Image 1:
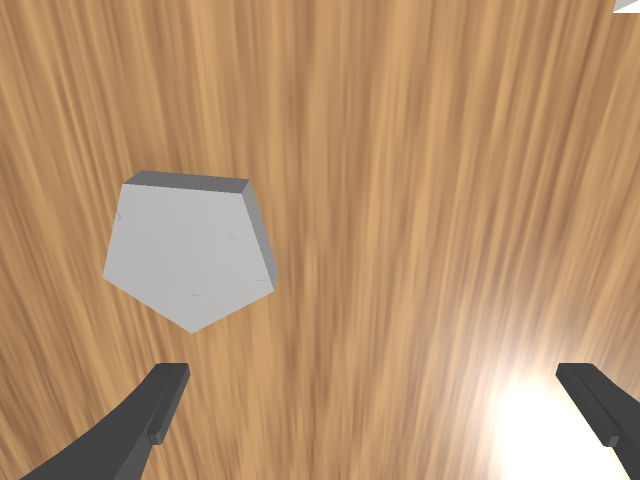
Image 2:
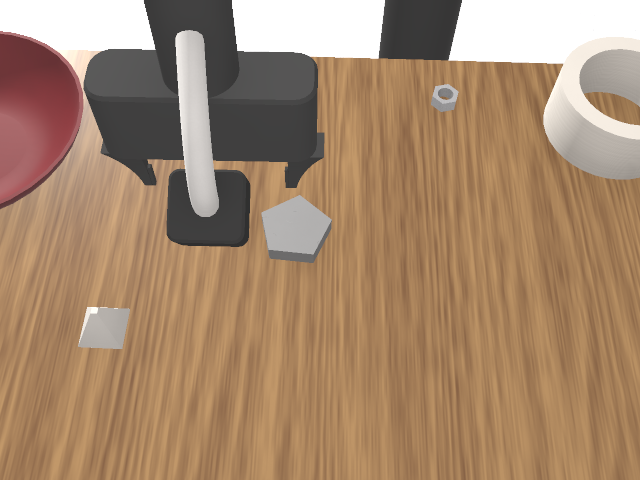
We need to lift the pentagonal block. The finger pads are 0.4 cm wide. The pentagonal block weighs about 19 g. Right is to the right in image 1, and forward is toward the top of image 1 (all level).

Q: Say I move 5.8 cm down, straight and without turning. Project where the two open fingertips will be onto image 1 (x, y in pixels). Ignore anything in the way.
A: (236, 256) and (477, 255)

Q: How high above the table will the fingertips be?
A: -1.9 cm

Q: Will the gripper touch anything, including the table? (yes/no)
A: yes
